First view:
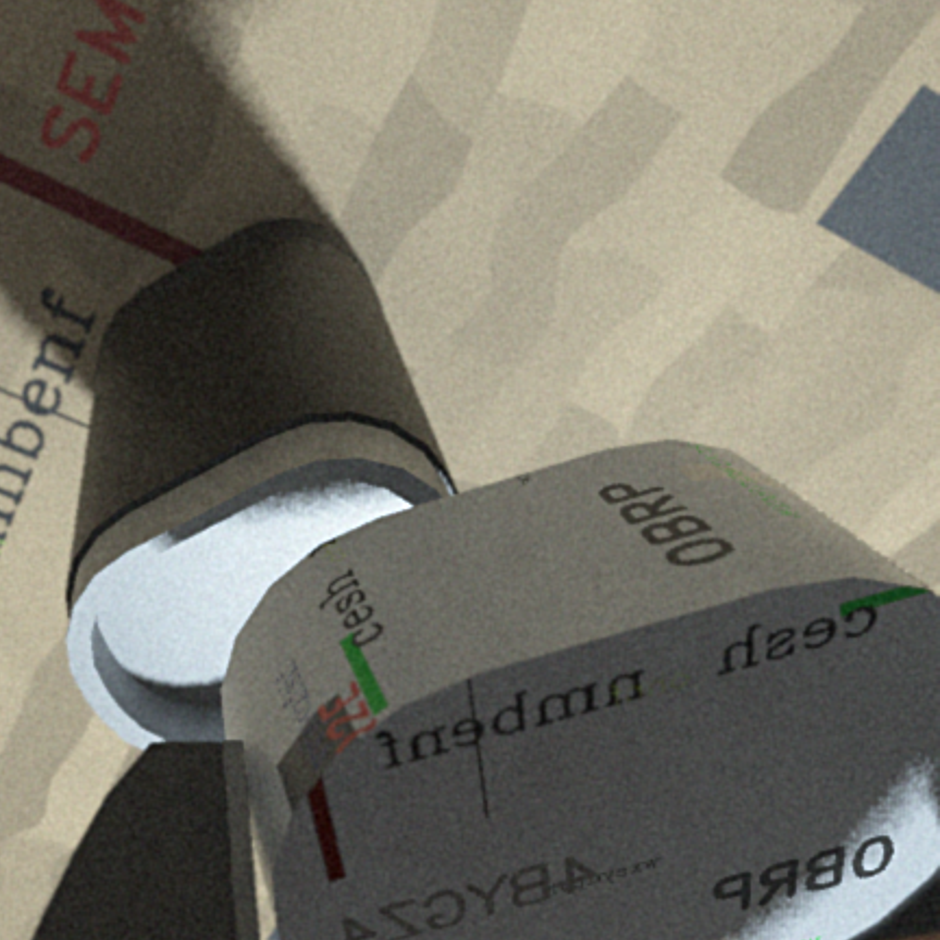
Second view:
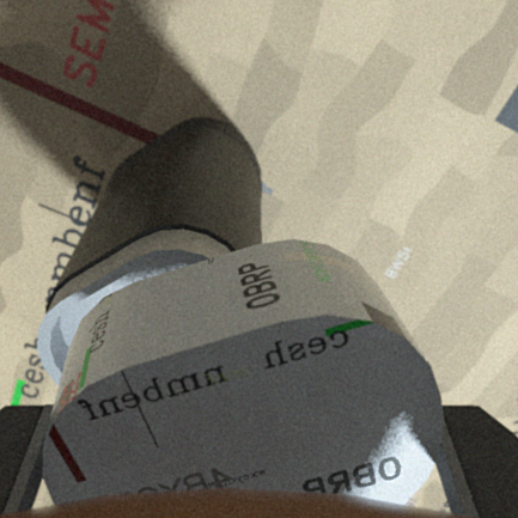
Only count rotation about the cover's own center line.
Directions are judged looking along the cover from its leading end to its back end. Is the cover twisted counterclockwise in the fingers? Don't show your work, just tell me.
No

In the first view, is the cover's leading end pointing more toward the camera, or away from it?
Away

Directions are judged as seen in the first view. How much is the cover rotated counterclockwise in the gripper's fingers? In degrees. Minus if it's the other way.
15.5

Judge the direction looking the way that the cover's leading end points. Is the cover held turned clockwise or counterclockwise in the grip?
Counterclockwise
